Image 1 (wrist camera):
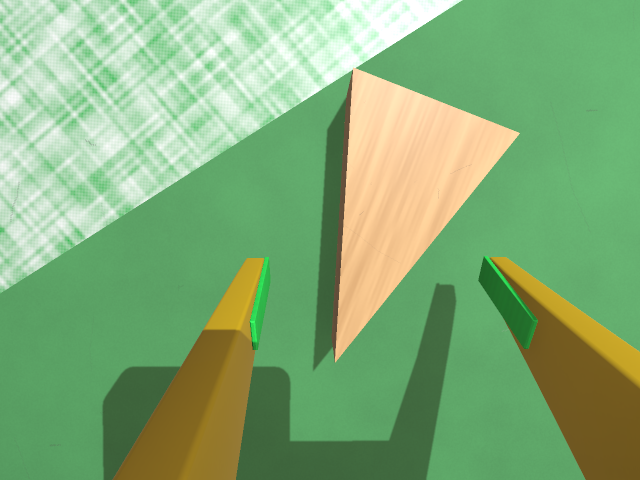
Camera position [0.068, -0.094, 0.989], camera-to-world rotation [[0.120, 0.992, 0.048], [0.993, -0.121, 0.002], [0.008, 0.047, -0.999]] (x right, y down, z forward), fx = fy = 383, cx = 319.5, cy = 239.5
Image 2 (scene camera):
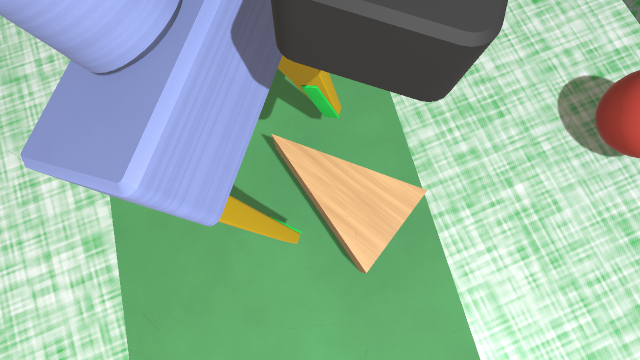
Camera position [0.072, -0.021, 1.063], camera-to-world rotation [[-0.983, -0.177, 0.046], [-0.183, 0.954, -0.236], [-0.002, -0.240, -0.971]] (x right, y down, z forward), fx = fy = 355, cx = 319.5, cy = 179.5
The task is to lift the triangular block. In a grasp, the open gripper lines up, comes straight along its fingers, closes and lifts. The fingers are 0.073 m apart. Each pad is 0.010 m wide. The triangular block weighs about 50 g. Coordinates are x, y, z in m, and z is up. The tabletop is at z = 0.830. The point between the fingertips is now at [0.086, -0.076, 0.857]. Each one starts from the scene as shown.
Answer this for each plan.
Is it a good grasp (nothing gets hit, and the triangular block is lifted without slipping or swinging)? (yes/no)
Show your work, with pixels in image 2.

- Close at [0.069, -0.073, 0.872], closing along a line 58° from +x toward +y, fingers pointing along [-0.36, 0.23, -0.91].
Open fingertips: [297, 222] and [385, 129]
Their height above the table: 0.042 m
Way in: clear.
Between the pads: nothing. They close 0.011 m short of it.
Answer: no

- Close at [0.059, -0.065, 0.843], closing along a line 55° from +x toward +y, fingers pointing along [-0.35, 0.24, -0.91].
Open fingertips: [312, 241] and [392, 161]
Their height above the table: 0.013 m
Way in: clear.
The fingers overlap it by 0.020 m from their tips.
Width at the pads: 0.042 m
Once gripped, the pads press on it about 20° from head-on.
Weight: about 50 g
Center of mass: [351, 201]
The pads can hold that.
Answer: yes
